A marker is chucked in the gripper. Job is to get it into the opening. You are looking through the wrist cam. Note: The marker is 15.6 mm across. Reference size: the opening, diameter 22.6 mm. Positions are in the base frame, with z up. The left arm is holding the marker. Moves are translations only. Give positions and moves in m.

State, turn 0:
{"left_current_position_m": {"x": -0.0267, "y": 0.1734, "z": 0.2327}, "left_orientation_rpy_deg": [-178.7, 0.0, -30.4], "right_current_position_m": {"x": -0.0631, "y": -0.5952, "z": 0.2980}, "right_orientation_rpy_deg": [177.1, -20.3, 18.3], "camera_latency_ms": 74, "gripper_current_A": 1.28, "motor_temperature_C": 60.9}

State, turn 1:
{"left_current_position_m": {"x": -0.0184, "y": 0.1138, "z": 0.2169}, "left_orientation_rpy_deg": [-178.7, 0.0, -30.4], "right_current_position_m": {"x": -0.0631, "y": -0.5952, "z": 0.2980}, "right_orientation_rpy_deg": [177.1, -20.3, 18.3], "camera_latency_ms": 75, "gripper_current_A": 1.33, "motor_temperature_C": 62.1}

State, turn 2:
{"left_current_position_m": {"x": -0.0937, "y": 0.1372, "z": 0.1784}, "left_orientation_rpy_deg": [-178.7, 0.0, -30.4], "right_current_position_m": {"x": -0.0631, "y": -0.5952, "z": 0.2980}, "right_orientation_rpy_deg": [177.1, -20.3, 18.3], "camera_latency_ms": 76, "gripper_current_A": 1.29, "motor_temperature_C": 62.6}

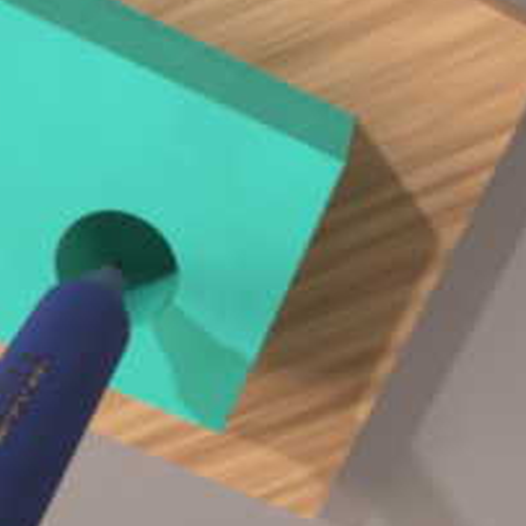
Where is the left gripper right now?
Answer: {"x": -0.0937, "y": 0.1372, "z": 0.1784}
